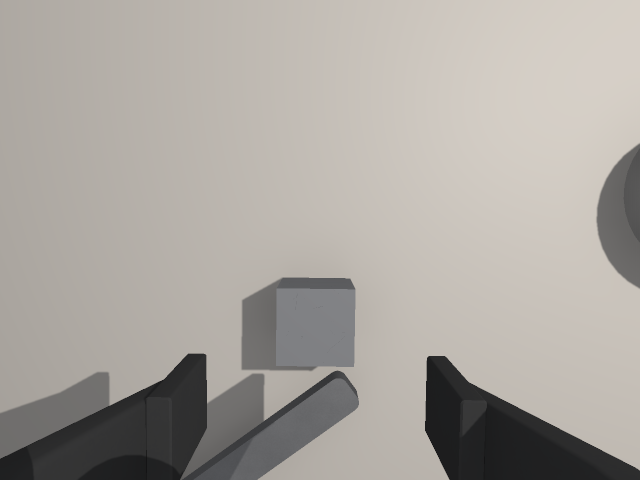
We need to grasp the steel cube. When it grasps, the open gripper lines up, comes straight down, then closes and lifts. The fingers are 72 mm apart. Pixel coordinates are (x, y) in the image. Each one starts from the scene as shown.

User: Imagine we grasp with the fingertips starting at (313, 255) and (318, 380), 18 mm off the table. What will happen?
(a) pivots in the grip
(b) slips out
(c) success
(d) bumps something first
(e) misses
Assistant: c

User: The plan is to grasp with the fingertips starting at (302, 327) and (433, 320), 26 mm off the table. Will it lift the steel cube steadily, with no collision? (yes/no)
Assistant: no

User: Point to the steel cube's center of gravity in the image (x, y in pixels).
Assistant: (315, 318)

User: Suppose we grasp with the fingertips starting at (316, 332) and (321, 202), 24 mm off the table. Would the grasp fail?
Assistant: Yes.

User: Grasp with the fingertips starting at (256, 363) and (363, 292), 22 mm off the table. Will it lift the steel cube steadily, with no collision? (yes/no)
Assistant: yes

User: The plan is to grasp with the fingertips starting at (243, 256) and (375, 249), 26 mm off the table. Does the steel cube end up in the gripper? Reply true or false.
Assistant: false

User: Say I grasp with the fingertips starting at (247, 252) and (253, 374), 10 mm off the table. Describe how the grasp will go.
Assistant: The fingers miss it, and close on air.
